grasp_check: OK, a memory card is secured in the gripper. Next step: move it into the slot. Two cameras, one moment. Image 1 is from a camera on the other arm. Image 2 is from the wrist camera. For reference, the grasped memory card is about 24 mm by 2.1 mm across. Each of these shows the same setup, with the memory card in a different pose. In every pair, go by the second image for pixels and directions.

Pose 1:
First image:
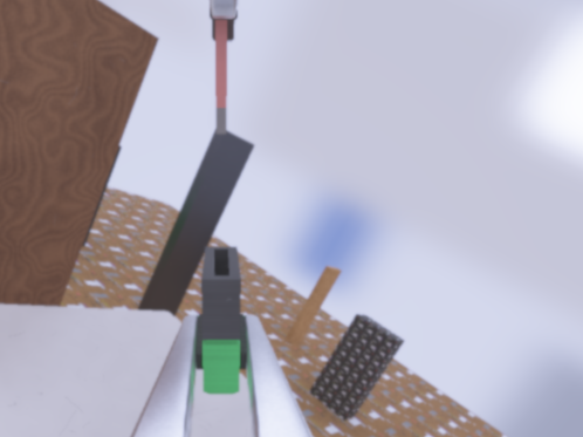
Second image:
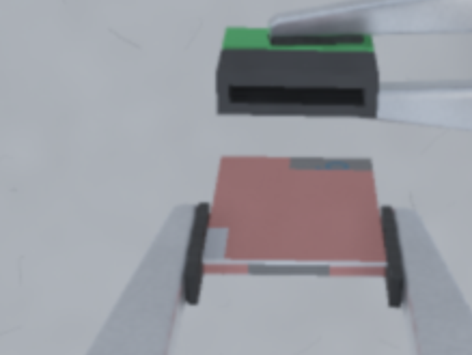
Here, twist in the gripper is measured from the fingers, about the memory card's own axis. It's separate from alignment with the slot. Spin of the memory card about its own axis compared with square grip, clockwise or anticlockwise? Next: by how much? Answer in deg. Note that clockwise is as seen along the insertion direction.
0°
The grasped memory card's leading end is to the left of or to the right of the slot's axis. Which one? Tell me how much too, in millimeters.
0.0 mm
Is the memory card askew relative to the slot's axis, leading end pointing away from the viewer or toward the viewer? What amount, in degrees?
0°
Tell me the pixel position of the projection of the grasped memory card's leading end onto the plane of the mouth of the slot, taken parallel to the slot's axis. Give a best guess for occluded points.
(297, 95)

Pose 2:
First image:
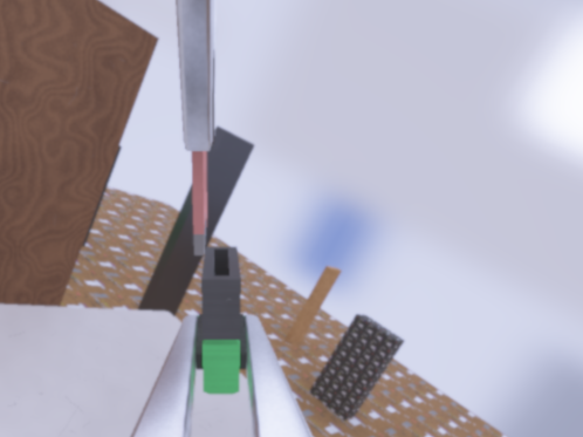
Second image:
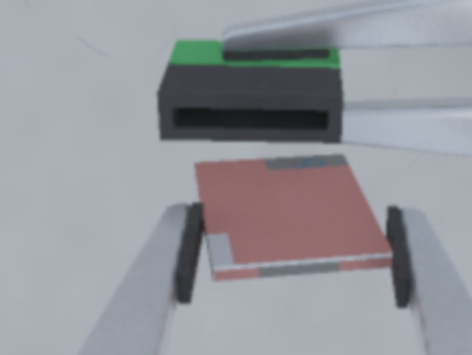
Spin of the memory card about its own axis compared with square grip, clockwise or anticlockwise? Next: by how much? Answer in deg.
0°
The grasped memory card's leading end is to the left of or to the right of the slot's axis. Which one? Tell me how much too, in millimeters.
3.8 mm right
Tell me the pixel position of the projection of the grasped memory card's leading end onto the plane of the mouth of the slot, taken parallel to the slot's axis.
(271, 144)

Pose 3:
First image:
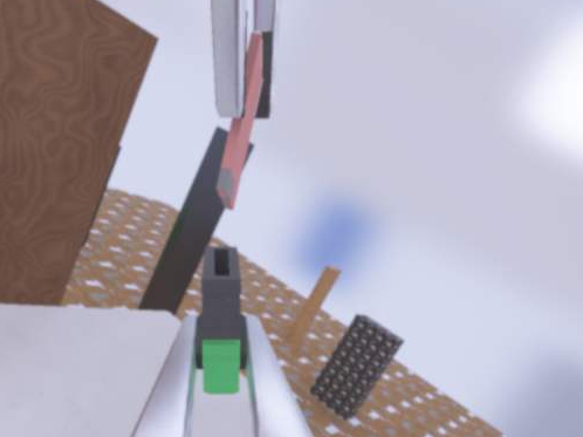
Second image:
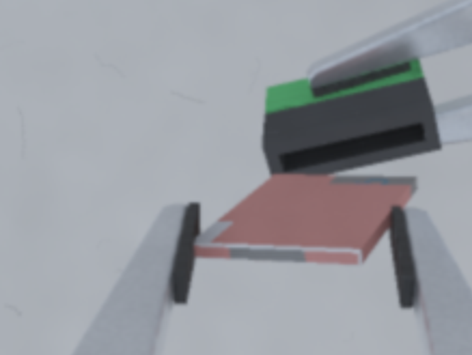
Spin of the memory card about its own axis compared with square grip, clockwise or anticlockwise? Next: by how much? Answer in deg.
7° anticlockwise
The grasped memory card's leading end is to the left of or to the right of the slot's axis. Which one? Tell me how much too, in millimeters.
1.8 mm left
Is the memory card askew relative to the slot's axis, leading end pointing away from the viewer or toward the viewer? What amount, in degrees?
11° away
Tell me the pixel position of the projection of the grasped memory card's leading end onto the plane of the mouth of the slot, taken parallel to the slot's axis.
(341, 144)
